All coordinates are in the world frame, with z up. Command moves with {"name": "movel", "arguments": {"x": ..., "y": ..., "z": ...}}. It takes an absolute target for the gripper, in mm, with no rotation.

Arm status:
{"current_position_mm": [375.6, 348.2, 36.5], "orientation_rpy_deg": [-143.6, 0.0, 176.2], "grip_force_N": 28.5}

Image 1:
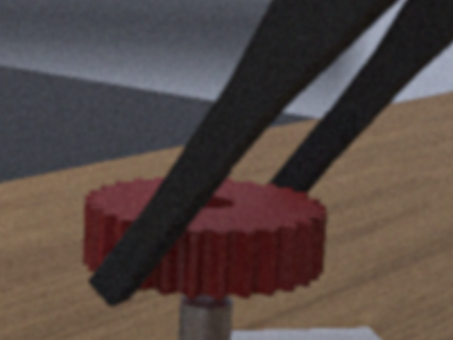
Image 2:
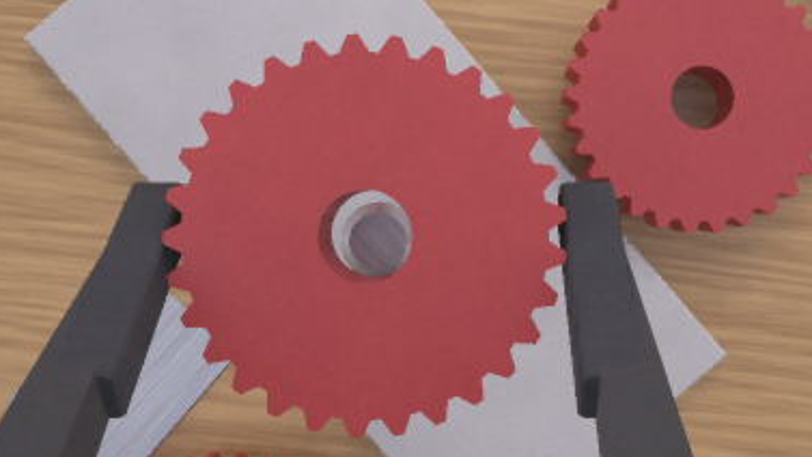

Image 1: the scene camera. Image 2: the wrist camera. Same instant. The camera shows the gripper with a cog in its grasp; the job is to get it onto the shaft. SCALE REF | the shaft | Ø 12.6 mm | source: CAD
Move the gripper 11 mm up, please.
{"name": "movel", "arguments": {"x": 375.6, "y": 348.2, "z": 47.5}}
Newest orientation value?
[-143.6, 0.0, 176.2]
